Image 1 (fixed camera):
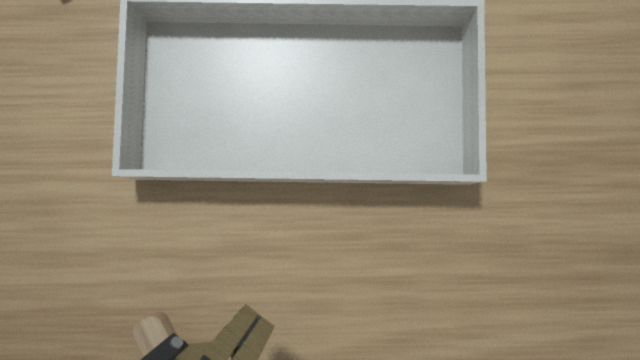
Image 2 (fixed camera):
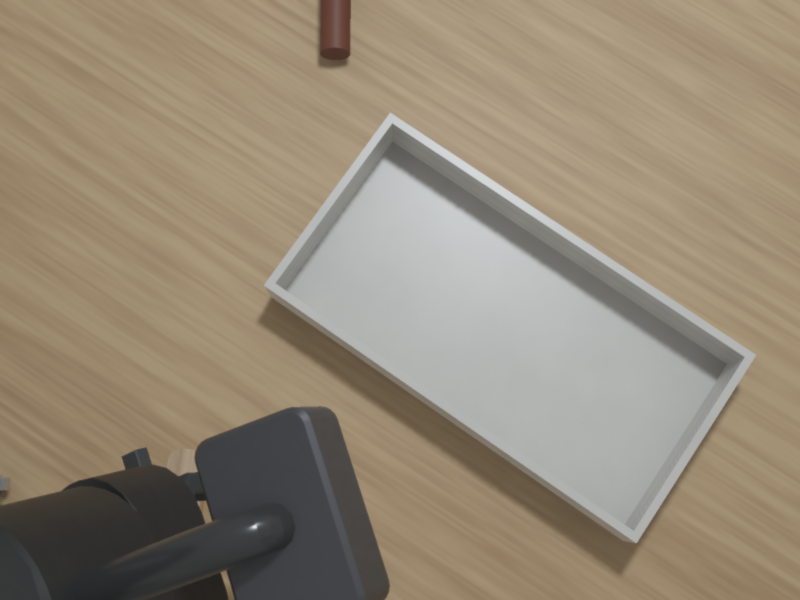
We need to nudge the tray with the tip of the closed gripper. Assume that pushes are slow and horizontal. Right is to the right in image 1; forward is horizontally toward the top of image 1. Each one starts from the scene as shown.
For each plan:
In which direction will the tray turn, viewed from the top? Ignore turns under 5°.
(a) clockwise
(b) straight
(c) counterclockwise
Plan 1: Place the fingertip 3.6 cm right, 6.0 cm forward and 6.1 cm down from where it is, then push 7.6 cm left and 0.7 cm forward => b
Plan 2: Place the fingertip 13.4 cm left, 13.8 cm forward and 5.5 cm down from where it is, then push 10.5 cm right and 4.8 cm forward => a
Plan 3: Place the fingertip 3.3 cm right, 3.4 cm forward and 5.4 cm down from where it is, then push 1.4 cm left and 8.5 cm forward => b
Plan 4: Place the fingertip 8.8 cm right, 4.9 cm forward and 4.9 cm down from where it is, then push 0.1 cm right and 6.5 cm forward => c
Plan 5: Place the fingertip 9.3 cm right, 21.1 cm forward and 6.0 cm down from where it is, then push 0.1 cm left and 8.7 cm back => a
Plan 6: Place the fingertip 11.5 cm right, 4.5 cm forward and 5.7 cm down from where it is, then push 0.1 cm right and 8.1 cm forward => c
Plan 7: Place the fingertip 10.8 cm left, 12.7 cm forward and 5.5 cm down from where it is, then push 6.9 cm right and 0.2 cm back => b
